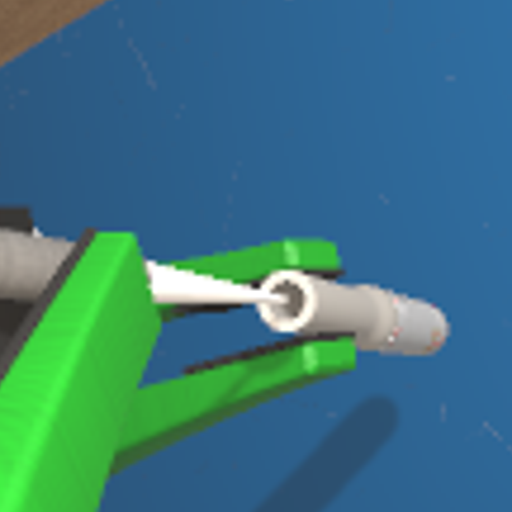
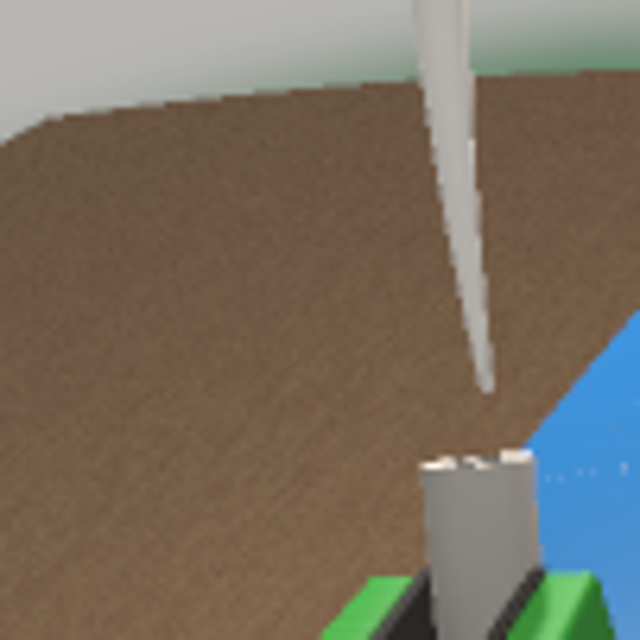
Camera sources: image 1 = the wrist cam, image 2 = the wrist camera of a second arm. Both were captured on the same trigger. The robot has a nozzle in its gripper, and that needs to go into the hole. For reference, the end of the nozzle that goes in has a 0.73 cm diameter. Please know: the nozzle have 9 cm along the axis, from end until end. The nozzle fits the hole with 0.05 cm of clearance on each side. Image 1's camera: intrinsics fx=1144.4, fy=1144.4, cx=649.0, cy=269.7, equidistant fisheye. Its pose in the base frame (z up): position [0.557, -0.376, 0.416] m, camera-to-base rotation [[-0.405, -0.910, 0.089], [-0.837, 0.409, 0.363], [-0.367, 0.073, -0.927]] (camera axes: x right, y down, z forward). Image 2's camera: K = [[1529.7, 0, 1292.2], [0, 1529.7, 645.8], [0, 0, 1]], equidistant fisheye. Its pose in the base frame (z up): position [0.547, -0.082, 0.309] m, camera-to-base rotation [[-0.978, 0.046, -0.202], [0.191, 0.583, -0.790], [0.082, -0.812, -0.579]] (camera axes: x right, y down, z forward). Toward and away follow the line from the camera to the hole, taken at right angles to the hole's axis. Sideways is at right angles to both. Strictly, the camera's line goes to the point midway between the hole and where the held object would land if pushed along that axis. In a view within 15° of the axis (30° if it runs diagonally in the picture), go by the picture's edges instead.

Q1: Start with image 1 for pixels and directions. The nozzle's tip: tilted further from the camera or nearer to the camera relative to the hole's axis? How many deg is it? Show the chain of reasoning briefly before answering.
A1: If it were straight, the nozzle would be seen about 19° from end-on
It's seen about 29° from end-on
Its back end leans 29 - 19 = 10° further from the camera, so its tip points nearer to the camera
Answer: 10° nearer
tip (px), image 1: (284, 300)
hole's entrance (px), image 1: (286, 300)
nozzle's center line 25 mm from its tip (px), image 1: (218, 291)
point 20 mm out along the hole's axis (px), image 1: (253, 293)
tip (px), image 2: (487, 391)
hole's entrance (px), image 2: (477, 460)
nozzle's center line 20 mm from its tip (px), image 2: (461, 211)
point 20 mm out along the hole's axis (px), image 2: (468, 276)
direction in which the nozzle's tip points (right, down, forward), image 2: [0.03, 0.92, 0.39]
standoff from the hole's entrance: 7.4 mm
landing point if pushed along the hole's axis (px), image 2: (491, 458)
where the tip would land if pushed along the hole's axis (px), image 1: (295, 302)
